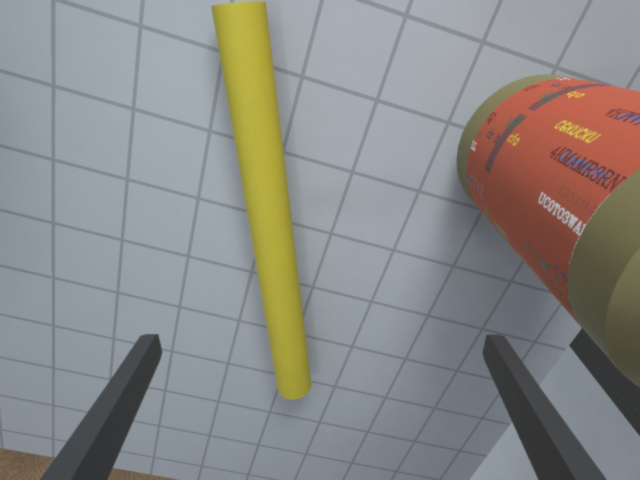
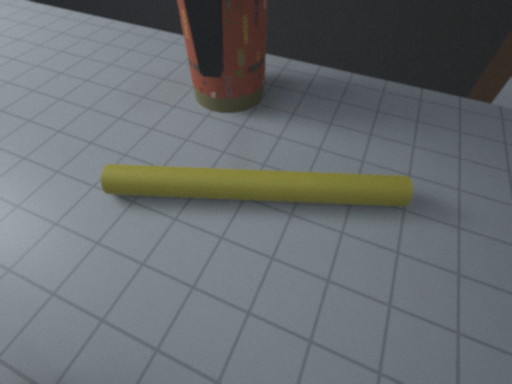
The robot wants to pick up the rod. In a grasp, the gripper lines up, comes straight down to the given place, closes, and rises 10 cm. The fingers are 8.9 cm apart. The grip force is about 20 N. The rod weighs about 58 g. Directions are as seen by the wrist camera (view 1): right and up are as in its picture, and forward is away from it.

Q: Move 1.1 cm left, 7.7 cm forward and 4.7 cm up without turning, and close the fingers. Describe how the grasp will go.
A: It's held firmly, and lifts cleanly.

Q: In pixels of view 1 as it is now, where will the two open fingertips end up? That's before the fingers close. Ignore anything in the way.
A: (200, 199) and (393, 199)

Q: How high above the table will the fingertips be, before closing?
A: 1.1 cm

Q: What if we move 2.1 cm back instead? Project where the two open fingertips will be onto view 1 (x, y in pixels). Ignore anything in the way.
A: (124, 365) and (521, 366)

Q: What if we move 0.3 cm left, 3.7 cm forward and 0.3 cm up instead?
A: (192, 309) and (436, 309)

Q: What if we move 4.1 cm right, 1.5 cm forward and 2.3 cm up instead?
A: (310, 257) and (595, 258)

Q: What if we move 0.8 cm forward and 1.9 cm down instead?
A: (170, 402) and (474, 403)

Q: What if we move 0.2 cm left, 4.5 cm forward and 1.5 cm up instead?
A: (199, 275) and (431, 275)

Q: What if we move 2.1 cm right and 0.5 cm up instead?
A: (236, 326) and (560, 327)

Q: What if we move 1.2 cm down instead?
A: (160, 386) and (484, 387)

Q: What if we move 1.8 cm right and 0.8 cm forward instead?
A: (233, 336) and (535, 336)
